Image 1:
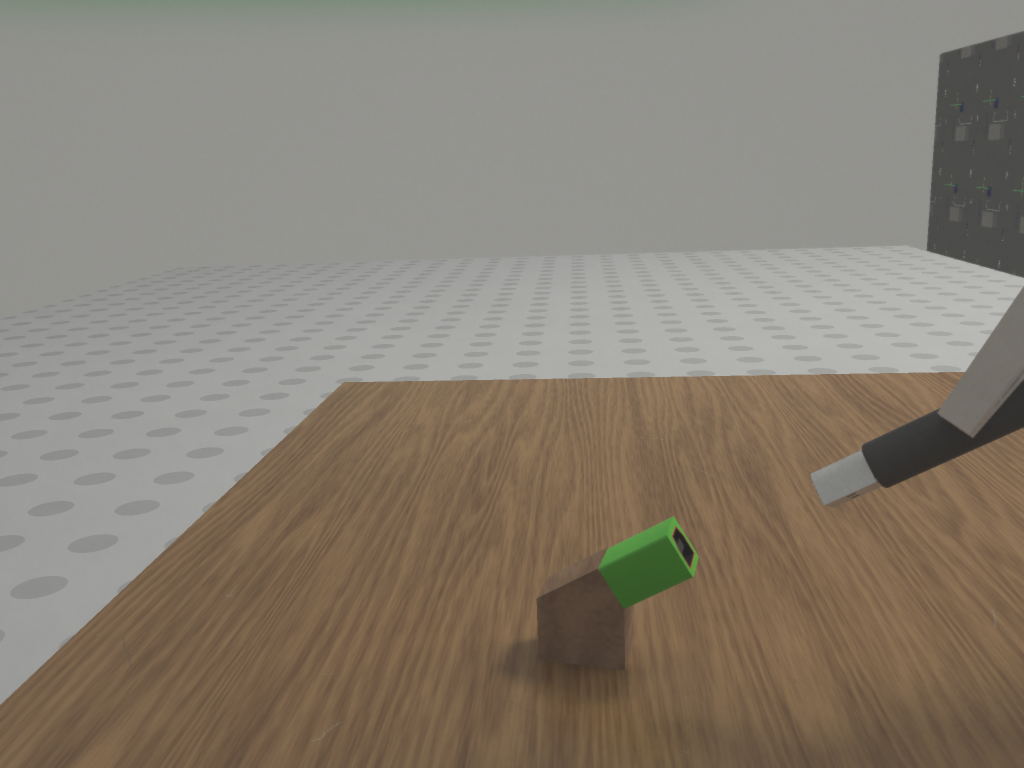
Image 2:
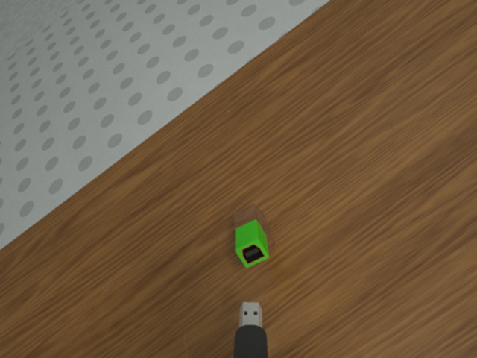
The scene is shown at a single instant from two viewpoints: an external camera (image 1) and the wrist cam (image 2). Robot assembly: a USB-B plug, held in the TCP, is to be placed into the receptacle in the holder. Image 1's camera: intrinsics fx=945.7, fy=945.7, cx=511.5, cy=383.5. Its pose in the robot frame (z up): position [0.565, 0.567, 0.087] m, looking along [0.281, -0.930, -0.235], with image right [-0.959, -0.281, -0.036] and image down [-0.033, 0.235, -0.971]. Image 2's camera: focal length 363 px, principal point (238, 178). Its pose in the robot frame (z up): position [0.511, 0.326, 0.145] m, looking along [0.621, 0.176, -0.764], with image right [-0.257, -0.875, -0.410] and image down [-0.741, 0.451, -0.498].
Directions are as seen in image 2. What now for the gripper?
Tilt the USB-B plug's rear end 2 degrees right, pivoting on its tip. Twist it 28 degrees counterclockwise, as seen from its rear end. Move the USB-B plug 2.0 mm right and 2.4 mm to the near side. Then slide it straight in.
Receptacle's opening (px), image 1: (683, 546)
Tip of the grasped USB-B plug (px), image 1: (820, 491)
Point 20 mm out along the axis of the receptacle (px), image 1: (762, 508)
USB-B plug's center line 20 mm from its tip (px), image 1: (910, 450)
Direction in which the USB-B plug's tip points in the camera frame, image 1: [-0.79, 0.47, 0.40]
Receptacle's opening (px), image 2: (252, 253)
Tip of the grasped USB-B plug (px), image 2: (250, 309)
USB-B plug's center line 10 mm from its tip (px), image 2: (250, 330)
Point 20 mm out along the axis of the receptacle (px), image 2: (254, 281)
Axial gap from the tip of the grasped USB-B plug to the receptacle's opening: 33.1 mm
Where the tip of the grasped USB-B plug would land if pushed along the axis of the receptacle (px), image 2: (248, 258)
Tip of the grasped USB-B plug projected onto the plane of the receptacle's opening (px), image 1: (684, 555)
